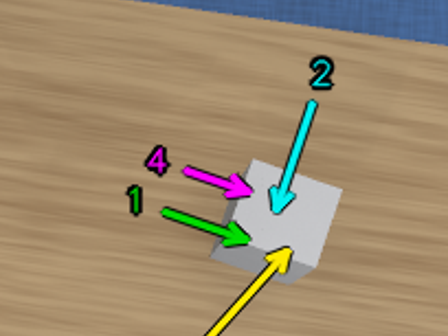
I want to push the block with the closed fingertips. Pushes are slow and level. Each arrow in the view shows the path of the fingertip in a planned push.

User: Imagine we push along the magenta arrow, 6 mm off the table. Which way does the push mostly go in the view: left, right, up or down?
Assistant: right

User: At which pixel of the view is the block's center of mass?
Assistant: [271, 225]

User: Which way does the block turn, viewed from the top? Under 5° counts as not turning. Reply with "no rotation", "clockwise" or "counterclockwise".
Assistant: clockwise
